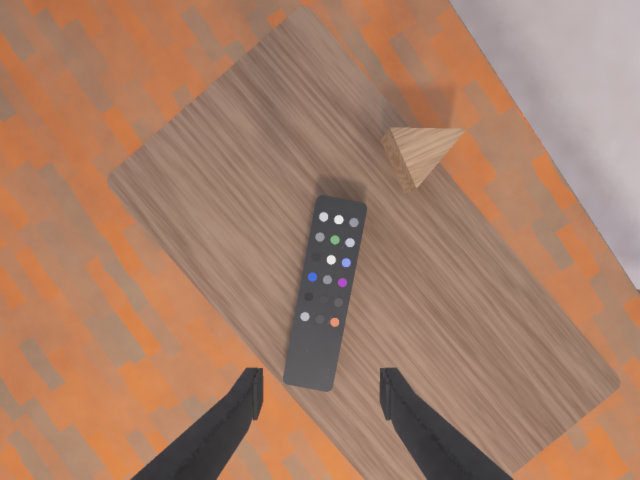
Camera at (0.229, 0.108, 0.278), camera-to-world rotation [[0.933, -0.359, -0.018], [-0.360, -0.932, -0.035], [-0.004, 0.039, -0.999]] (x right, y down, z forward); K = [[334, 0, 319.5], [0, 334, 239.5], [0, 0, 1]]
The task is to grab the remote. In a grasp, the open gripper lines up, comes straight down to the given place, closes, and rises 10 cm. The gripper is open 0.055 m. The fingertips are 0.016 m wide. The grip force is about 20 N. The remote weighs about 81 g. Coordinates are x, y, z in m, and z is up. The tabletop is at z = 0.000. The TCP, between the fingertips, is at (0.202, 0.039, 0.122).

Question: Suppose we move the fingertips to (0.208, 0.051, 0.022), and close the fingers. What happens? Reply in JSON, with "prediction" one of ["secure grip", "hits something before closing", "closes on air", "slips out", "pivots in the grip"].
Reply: {"prediction": "closes on air"}
